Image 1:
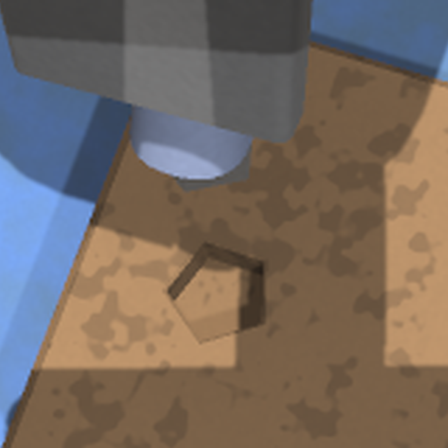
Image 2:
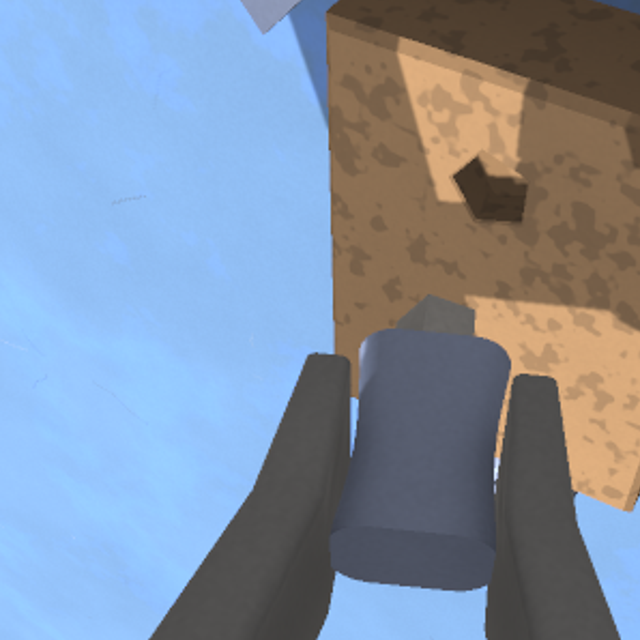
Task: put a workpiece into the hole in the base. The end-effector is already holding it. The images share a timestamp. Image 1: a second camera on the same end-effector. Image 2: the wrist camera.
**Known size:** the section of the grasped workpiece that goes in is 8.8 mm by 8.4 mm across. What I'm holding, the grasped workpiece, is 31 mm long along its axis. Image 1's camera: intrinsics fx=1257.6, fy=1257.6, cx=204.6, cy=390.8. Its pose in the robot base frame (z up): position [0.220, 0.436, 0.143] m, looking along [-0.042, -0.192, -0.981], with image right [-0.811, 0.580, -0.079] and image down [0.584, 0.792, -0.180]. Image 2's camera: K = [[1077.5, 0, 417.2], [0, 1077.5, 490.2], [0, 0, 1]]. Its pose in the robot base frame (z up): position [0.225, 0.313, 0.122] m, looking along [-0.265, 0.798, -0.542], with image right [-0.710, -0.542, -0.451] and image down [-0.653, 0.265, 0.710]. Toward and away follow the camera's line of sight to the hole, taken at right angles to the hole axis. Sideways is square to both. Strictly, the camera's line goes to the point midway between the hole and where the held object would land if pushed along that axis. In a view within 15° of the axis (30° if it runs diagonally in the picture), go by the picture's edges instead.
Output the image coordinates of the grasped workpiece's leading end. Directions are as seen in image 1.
[203, 153]
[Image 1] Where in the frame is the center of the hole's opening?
[219, 290]
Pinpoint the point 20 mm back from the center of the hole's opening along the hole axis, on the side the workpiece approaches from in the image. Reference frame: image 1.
[203, 230]
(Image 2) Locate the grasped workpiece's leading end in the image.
[439, 323]
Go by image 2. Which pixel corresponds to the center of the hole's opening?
[491, 191]
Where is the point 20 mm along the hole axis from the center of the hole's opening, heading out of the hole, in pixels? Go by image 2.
[417, 291]
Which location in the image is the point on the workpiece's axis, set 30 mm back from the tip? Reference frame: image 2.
[412, 554]
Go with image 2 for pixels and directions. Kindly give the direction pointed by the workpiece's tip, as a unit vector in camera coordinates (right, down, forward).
[0.09, -0.80, 0.60]
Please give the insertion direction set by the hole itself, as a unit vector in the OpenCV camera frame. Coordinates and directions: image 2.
[0.45, -0.71, 0.54]
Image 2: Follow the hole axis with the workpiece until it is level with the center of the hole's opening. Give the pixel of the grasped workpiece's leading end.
[529, 195]
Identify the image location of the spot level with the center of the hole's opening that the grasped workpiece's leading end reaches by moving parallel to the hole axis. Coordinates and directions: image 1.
[222, 241]
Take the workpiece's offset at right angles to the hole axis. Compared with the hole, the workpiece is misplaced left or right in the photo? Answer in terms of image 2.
Right
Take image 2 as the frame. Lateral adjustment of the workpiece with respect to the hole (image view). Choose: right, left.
Left
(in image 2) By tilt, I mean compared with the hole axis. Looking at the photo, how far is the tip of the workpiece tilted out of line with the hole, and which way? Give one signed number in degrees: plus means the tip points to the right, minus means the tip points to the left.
-19°
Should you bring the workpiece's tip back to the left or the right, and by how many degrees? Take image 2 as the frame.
The right, 19°
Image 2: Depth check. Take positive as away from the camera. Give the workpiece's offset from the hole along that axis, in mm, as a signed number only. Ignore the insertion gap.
-3.2
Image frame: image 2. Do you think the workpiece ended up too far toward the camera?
Yes
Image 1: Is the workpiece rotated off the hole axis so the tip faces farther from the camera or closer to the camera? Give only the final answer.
closer
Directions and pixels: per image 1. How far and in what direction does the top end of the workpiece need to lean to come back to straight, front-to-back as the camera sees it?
19° toward the camera
